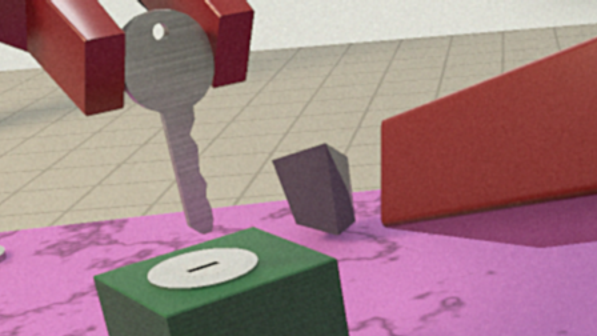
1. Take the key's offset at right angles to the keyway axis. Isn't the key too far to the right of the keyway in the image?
Yes
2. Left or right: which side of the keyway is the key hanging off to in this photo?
right
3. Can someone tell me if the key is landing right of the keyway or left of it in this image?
It's landing right of it.
